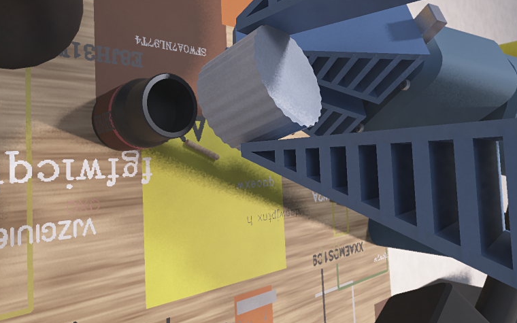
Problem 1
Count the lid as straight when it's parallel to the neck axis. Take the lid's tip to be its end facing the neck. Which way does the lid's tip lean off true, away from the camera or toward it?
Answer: Toward

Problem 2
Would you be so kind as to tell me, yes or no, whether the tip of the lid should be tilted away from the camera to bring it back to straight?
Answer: Yes

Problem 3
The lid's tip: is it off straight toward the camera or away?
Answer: Toward, by 12.5°.

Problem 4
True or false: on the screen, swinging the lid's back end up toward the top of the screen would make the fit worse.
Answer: True

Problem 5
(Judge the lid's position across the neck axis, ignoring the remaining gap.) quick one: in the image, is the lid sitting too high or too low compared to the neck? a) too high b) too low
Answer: b

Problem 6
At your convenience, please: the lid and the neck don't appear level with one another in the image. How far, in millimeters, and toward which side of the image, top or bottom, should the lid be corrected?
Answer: Toward the top, 7 mm

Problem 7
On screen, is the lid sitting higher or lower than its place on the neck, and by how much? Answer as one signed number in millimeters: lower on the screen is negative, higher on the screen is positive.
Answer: -7 mm
